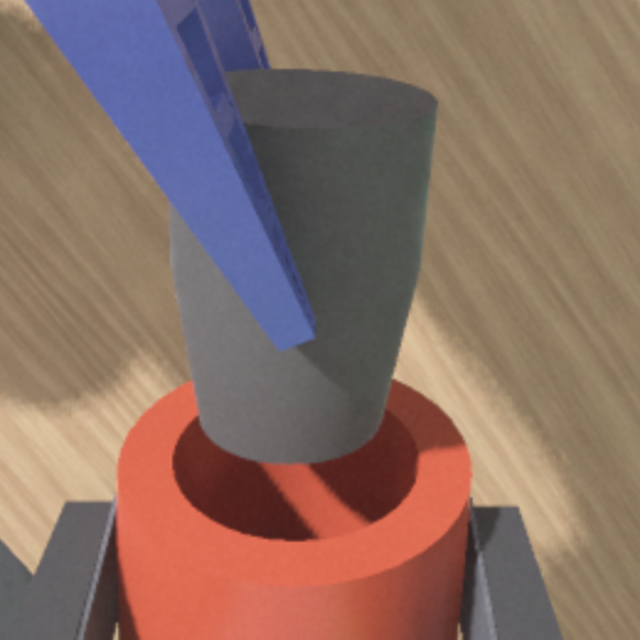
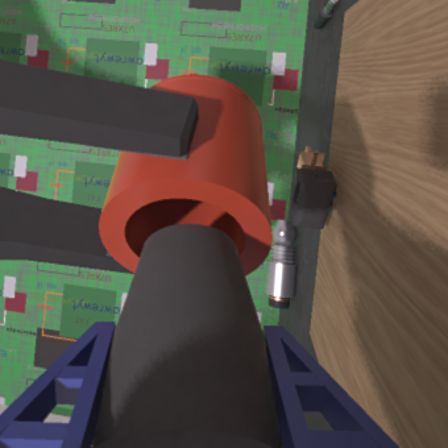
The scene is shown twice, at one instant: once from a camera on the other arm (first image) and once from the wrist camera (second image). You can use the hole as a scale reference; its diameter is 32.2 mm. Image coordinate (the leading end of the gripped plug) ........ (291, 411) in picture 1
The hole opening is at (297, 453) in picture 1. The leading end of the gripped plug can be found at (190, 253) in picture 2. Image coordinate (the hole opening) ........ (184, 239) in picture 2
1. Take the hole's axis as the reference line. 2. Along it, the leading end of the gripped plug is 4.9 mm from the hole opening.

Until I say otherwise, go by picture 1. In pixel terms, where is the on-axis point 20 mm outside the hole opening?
(302, 314)

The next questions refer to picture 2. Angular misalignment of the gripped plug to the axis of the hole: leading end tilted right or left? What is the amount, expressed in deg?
Left, 4°

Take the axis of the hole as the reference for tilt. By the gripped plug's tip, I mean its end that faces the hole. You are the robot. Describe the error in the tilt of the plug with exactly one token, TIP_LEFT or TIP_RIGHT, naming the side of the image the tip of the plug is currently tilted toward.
TIP_LEFT

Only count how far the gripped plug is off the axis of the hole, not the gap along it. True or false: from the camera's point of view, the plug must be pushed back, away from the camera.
True

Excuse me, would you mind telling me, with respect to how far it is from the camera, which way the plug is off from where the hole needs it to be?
Too near the camera

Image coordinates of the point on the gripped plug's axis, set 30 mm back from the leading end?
(188, 383)

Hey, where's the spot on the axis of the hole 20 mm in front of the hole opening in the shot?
(176, 312)

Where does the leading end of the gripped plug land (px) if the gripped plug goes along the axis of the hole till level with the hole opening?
(191, 237)

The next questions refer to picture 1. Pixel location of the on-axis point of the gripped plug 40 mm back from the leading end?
(301, 115)

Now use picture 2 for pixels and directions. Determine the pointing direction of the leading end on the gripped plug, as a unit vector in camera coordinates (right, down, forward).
[0.02, -0.62, 0.79]

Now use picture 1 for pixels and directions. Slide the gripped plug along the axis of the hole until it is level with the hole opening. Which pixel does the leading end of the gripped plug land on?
(290, 444)

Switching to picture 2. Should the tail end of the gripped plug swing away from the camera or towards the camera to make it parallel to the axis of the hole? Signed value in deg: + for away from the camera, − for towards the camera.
0

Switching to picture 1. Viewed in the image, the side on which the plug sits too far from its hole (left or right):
Left

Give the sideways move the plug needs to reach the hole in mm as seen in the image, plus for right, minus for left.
+1.0 mm
